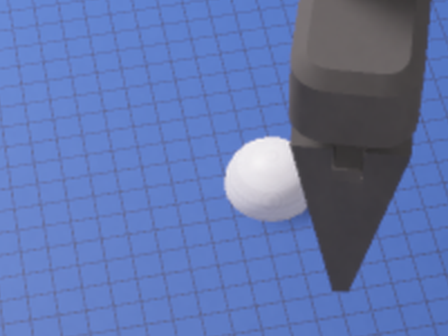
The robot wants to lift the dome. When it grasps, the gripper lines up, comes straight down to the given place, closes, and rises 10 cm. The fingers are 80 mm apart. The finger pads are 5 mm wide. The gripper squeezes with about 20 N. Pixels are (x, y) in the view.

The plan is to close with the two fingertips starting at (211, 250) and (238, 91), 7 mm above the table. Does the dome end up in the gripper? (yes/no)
no
